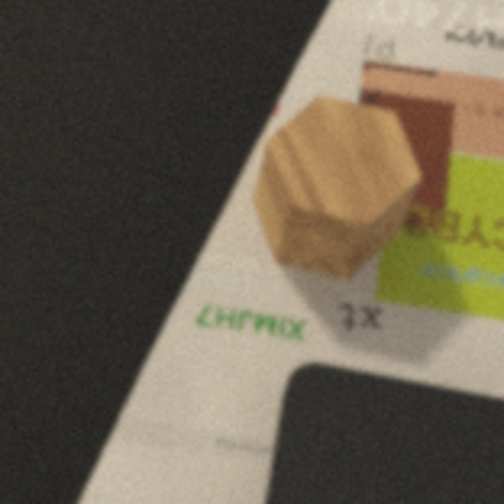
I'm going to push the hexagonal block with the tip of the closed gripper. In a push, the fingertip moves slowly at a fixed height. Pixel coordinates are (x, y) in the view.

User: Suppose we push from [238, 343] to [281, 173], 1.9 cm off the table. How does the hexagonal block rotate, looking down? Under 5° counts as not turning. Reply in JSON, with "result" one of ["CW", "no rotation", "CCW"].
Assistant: {"result": "CW"}
